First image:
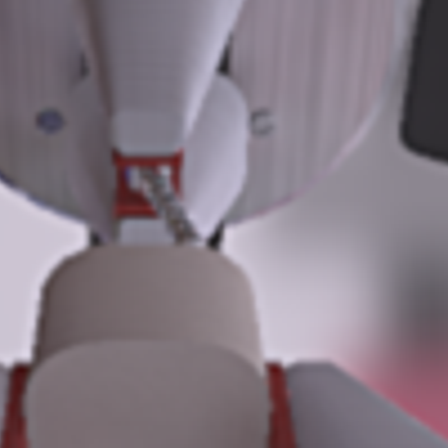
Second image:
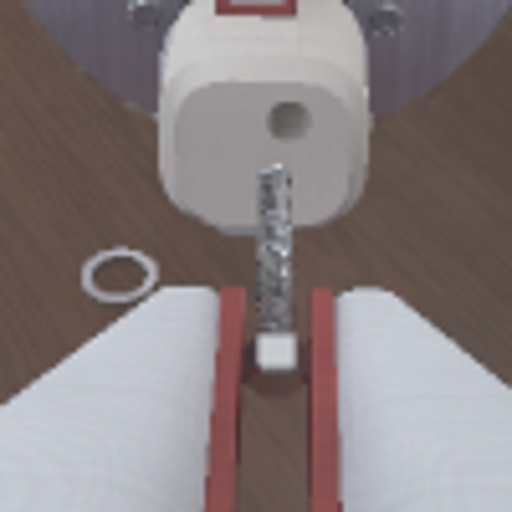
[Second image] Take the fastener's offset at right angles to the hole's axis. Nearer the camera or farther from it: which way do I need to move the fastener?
Farther from it.
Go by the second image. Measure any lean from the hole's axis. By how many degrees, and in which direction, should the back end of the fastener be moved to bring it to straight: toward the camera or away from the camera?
15°, toward the camera
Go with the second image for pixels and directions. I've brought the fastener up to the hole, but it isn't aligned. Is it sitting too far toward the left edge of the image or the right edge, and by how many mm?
The left edge, 1.2 mm
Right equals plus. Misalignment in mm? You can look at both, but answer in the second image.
-1.2 mm
